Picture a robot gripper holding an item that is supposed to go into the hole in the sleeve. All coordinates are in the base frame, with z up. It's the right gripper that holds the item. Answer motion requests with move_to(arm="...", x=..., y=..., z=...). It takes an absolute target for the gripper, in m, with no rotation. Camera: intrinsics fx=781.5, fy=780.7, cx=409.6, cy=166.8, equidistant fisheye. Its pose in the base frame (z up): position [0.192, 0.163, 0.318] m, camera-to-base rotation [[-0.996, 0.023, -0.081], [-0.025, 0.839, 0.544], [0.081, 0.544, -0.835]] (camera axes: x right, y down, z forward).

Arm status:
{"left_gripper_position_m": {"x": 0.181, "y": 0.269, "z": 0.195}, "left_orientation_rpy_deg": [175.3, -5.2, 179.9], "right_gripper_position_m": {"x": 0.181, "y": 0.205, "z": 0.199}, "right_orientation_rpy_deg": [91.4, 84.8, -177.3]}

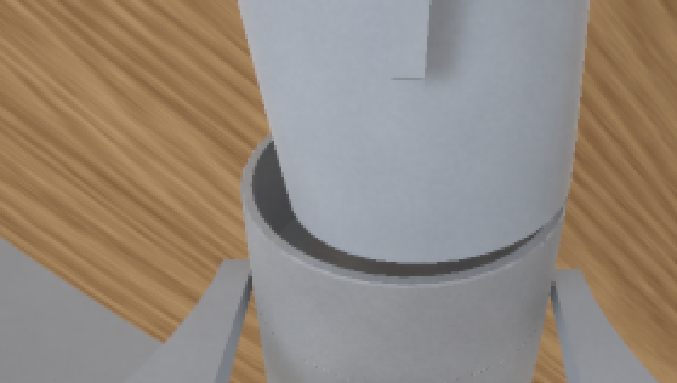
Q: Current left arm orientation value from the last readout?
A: [175.3, -5.2, 179.9]
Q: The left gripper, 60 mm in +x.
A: move_to(arm="left", x=0.241, y=0.269, z=0.195)
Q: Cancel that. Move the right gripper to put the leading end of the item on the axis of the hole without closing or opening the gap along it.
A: move_to(arm="right", x=0.185, y=0.205, z=0.194)
